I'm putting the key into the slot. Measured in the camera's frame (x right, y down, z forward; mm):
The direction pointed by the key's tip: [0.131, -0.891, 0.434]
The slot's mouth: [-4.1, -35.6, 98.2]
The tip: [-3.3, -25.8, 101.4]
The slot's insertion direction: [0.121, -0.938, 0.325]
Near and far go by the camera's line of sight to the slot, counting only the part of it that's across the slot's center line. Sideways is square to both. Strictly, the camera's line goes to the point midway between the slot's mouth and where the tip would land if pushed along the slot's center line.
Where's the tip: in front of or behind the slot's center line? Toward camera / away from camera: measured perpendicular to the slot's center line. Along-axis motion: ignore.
behind
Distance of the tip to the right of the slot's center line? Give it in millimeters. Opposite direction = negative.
2.6
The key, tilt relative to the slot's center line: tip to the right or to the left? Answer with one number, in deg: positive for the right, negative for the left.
1.6
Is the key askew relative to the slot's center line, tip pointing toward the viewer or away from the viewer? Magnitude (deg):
6.6 degrees away
